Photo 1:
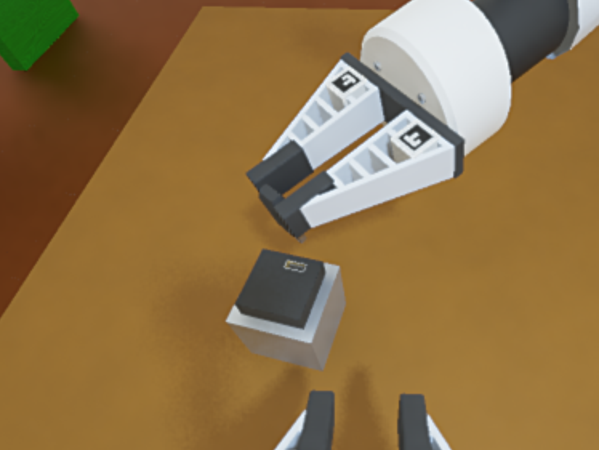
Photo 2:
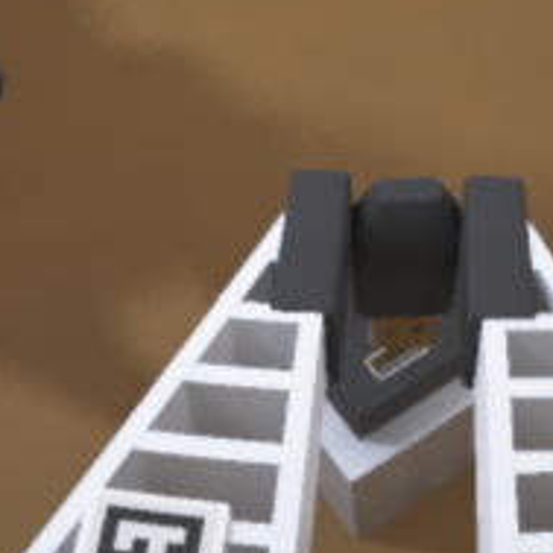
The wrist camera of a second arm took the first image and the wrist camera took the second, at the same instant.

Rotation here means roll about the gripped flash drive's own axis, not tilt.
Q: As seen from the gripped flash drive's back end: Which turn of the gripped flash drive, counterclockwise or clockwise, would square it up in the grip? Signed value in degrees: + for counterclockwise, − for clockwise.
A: -7.5
